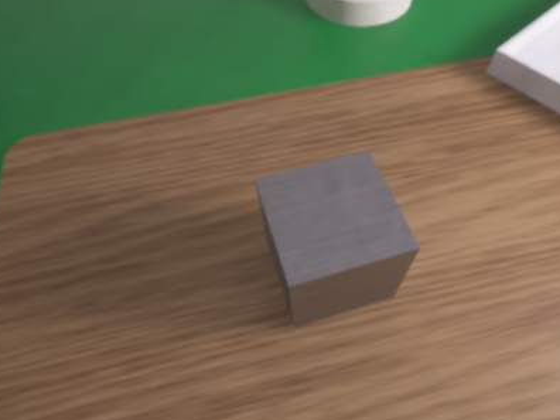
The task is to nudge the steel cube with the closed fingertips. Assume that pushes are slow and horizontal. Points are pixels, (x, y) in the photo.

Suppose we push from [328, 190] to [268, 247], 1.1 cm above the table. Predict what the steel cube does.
It slides, and turns counterclockwise by about 20° (seen from above).
